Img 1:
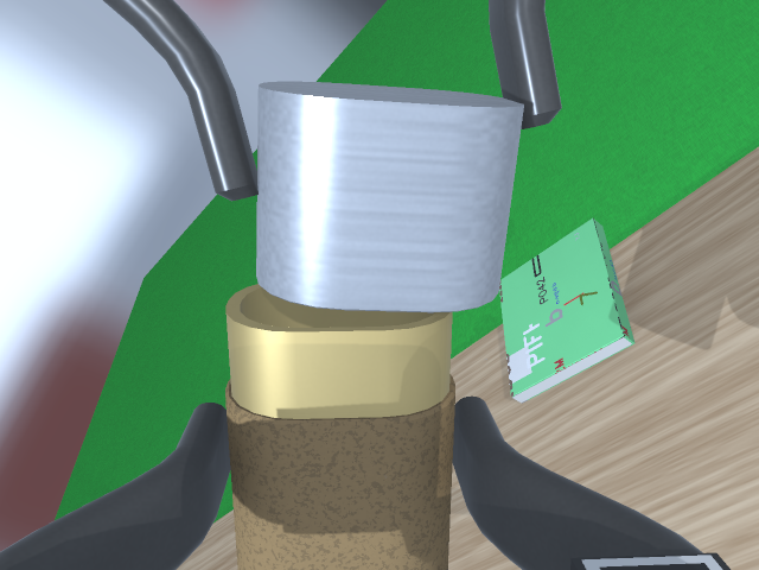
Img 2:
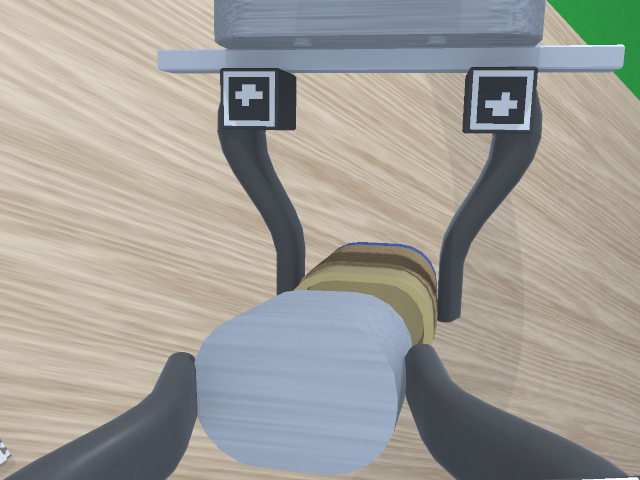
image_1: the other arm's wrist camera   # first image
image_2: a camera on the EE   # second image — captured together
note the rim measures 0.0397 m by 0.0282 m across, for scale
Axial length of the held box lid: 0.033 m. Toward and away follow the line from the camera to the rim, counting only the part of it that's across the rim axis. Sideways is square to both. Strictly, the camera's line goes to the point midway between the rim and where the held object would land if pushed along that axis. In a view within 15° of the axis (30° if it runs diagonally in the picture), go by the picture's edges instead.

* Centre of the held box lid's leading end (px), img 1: (377,278)
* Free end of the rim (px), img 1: (340,301)
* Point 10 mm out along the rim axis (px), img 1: (339,246)
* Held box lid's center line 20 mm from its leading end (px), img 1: (385,171)
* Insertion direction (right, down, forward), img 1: [0.00, 0.95, 0.31]
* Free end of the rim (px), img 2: (356,328)
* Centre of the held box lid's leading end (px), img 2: (328,352)
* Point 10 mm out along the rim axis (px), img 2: (351,338)
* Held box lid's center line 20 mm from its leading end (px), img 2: (307,375)
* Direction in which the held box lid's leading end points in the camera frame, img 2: [0.25, -0.07, 0.97]
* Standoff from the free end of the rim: 2.1 mm
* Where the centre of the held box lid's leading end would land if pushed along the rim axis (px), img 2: (329,350)
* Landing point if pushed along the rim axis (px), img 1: (377,289)

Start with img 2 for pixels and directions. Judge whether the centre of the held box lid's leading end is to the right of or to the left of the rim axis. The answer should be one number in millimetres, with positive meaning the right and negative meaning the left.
-3.5

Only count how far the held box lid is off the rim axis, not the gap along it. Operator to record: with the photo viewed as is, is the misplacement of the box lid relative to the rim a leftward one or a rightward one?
Leftward

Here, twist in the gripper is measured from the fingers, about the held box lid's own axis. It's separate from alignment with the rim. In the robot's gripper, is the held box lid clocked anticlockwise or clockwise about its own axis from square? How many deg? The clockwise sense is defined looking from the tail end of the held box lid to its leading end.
Clockwise, 1 degree

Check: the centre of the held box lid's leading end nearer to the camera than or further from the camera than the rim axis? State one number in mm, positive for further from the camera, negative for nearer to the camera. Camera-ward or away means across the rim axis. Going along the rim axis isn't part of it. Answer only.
9.0

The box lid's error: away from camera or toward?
Away from the camera.

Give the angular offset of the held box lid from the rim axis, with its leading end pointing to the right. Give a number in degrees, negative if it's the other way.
4

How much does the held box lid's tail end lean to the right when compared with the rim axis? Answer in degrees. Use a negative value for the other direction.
-4

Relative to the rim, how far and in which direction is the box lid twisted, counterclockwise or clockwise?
It's twisted 2° counterclockwise.

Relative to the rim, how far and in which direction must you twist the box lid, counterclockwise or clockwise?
Twist it 2° clockwise.
